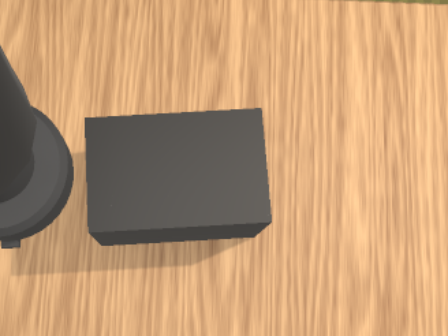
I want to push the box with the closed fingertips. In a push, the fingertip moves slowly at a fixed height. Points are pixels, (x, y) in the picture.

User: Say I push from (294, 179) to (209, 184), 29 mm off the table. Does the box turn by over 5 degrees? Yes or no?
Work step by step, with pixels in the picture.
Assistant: In the picture, it goes mostly left.
The center of mass is at (175, 182).
The push's line passes through the center of mass.
Pushing left, through the center of mass, slides it with almost no turn.
Answer: No
